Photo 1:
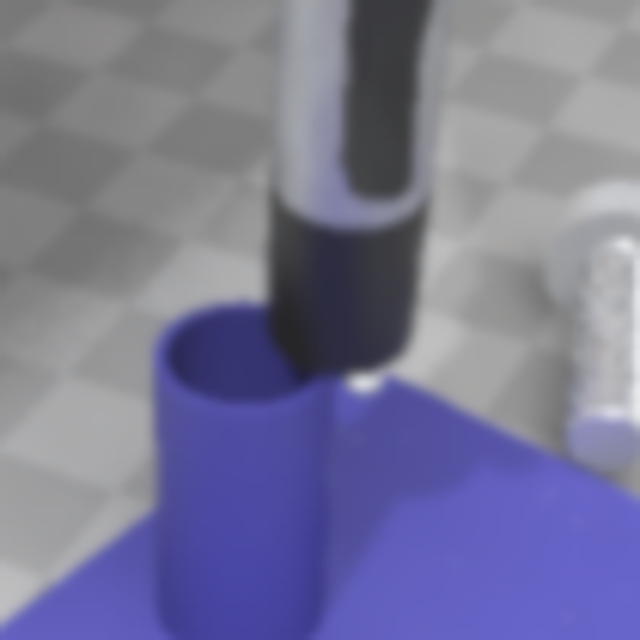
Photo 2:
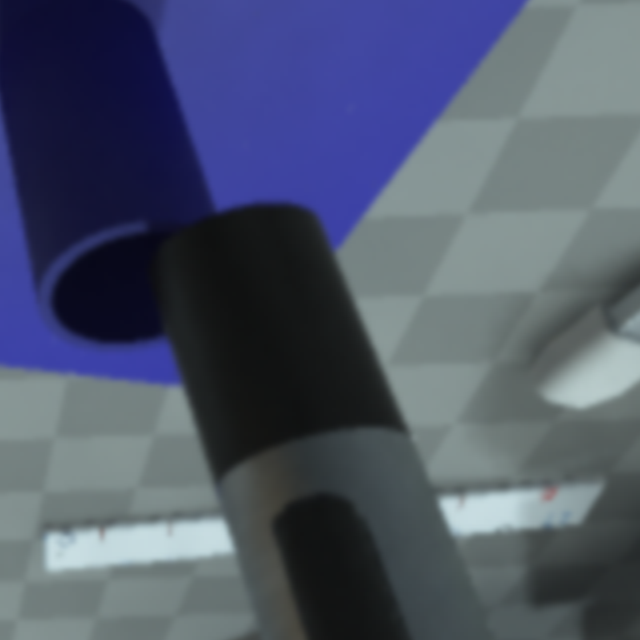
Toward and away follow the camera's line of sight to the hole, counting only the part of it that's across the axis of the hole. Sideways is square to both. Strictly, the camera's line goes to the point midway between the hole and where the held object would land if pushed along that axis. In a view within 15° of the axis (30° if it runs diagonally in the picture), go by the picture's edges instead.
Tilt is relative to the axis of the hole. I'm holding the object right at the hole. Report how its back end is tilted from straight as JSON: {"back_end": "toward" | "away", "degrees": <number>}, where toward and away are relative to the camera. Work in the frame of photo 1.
{"back_end": "toward", "degrees": 10}
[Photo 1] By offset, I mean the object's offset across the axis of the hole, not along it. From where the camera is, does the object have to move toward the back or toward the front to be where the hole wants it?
front
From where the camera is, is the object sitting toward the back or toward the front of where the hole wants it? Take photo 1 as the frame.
back
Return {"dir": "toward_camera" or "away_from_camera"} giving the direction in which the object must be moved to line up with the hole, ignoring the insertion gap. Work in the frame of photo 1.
{"dir": "toward_camera"}
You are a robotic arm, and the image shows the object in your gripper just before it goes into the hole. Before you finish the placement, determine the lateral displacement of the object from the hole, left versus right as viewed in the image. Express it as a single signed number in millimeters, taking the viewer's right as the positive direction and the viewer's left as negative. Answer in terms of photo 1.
+11 mm
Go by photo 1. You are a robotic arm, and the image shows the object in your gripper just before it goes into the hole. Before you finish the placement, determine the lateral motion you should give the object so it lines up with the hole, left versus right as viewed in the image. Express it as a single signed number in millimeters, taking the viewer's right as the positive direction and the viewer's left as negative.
-11 mm
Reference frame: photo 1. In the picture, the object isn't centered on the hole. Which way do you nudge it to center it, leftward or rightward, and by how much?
Leftward, 11 mm
